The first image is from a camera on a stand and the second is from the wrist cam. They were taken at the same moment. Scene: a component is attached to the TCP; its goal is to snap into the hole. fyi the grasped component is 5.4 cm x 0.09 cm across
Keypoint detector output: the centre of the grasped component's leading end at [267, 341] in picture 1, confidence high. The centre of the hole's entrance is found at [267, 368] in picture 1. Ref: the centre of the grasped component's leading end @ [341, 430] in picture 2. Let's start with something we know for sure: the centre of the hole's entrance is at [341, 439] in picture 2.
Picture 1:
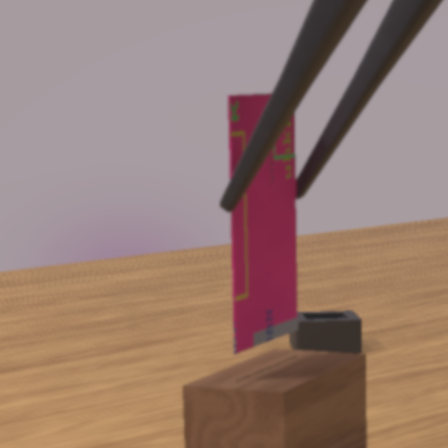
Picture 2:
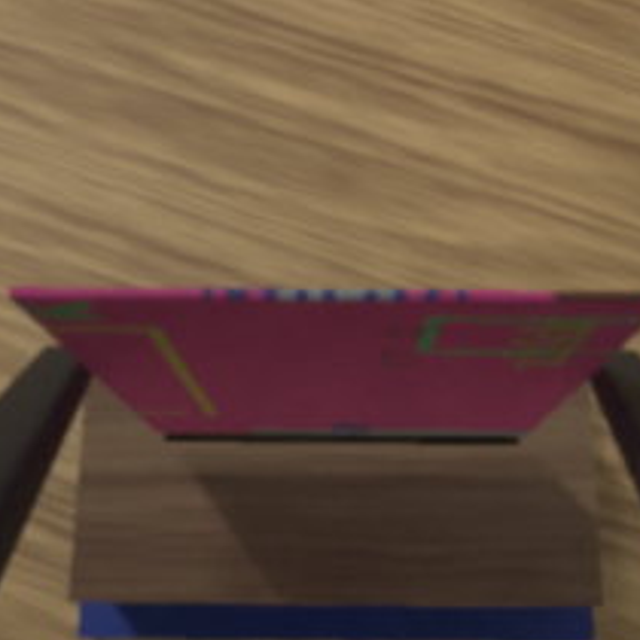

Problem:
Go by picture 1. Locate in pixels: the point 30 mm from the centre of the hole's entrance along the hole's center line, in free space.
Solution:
[266, 284]

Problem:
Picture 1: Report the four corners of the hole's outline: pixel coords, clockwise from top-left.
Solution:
[235, 380], [294, 356], [297, 356], [238, 381]

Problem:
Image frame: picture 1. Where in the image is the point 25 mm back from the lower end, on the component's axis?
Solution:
[265, 271]

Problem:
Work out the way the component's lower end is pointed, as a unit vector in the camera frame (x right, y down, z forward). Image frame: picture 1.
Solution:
[0.01, 0.96, 0.27]

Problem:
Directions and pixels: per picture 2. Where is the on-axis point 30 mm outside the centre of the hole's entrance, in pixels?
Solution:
[341, 409]

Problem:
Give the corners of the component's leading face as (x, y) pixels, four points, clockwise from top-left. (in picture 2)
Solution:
[166, 426], [517, 429], [517, 435], [166, 432]

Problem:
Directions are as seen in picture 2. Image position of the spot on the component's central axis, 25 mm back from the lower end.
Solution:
[341, 405]

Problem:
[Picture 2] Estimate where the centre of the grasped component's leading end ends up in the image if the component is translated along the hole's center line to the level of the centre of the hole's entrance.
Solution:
[341, 439]

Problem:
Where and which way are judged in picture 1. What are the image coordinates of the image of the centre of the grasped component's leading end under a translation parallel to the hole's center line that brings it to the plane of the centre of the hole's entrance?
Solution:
[267, 368]

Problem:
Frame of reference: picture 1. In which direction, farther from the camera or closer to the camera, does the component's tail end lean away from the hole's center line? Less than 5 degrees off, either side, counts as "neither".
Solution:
neither
